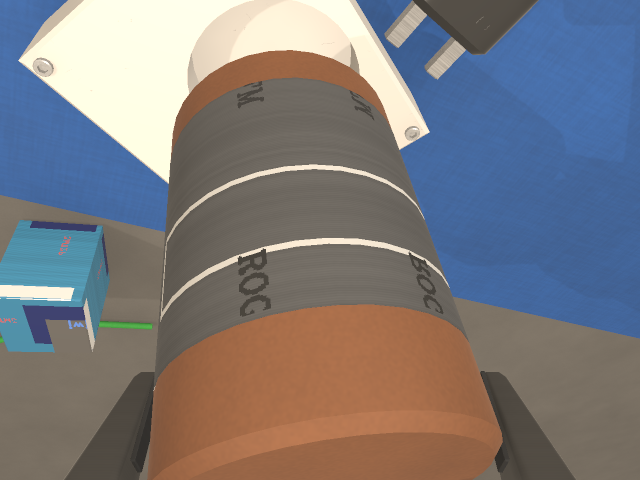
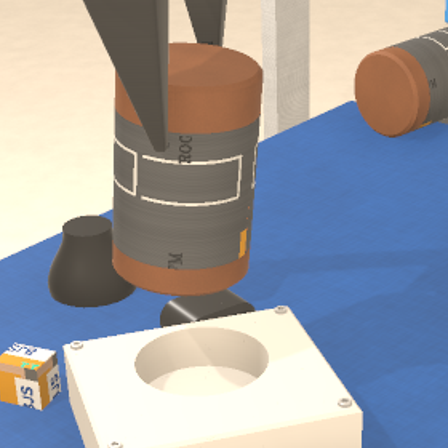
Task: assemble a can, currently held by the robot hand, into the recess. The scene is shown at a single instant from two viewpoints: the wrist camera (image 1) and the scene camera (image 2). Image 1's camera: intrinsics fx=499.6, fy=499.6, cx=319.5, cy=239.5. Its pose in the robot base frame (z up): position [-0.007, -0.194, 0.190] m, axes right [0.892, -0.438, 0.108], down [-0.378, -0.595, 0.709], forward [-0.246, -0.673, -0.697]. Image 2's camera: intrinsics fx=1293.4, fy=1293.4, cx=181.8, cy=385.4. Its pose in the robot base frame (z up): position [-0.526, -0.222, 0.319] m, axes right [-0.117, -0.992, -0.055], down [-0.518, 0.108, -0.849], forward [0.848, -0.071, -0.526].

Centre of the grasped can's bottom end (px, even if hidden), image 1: (282, 144)
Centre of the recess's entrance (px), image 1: (275, 87)
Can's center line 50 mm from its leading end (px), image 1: (304, 299)
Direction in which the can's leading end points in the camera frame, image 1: [-0.14, -0.77, 0.63]
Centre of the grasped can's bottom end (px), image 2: (180, 266)
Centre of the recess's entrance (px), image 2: (201, 360)
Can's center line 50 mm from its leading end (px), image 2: (185, 154)
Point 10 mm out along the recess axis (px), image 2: (200, 340)
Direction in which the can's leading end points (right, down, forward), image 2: [-0.04, 0.85, 0.53]
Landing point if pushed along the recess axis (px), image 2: (186, 357)
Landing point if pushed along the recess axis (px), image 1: (275, 67)
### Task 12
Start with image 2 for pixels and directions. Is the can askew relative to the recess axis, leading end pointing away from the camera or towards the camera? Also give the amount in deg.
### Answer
Away, 0.2°
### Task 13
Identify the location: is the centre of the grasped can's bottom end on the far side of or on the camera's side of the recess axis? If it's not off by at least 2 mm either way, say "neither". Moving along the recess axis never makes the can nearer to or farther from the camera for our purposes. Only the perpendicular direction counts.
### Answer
Far side
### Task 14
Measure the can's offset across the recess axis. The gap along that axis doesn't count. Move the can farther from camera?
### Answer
No
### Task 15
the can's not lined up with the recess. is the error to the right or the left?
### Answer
to the left
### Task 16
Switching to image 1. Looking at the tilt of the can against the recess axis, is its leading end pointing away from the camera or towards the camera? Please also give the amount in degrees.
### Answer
Towards, 5.3°
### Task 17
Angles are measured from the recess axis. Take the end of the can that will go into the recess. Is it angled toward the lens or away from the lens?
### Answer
Toward the lens
